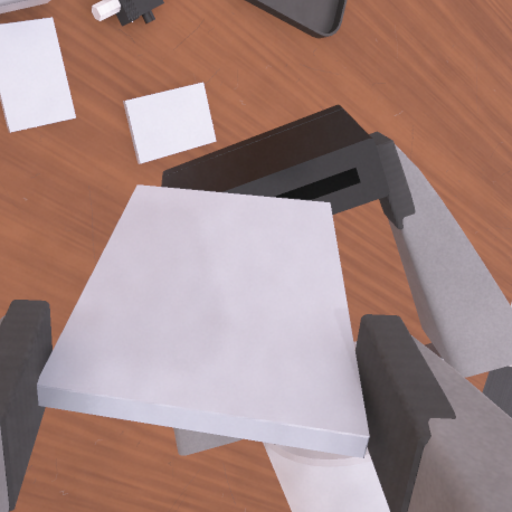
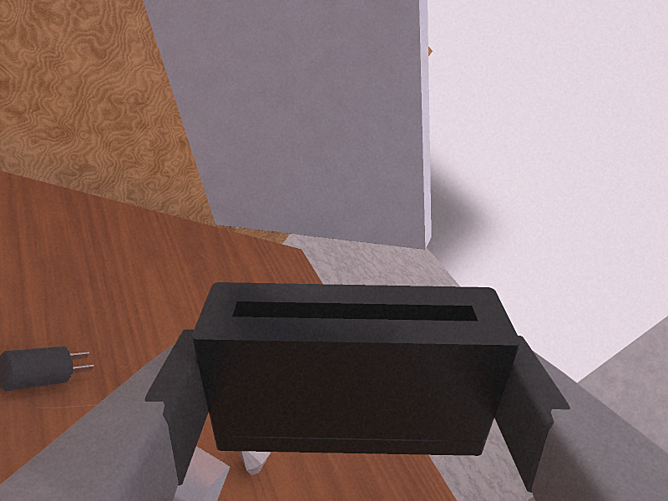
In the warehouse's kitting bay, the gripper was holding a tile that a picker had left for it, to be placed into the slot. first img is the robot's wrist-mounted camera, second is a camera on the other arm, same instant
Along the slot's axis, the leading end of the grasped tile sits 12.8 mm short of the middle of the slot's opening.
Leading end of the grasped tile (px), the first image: [230, 200]
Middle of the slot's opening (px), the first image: [271, 205]
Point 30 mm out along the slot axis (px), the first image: [288, 257]
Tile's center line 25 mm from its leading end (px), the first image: [222, 250]
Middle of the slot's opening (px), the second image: [354, 311]
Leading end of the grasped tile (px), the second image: [313, 231]
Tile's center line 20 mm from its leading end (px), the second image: [296, 141]
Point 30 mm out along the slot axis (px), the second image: [362, 179]
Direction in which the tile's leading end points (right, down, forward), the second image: [0.14, 0.83, 0.54]
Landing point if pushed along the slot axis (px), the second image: [313, 278]
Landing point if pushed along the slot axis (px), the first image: [227, 182]
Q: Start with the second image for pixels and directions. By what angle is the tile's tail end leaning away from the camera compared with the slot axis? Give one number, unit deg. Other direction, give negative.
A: 0
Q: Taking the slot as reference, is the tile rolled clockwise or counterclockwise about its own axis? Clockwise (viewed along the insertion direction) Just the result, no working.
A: Clockwise
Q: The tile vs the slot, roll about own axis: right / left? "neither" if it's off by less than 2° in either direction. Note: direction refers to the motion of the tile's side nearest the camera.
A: Left
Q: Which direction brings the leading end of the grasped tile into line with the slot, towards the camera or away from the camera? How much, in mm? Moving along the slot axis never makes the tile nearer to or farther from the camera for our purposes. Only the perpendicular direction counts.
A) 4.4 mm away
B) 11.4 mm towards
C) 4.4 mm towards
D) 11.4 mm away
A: B
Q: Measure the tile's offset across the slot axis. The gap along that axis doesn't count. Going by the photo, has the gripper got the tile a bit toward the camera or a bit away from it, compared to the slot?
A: A bit away from the camera, 11.4 mm.
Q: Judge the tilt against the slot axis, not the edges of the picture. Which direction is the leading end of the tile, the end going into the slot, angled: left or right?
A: right
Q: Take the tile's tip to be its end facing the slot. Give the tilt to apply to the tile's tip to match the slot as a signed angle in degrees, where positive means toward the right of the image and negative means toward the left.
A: -9°
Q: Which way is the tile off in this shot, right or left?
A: It's off to the left.
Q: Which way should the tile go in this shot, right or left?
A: It should go right.
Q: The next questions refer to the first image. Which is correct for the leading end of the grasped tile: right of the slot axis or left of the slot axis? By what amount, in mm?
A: 10.5 mm left
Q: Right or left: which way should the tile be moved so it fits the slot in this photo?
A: right
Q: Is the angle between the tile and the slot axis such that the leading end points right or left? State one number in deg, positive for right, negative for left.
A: 9
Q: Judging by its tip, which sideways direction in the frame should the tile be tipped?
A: Left
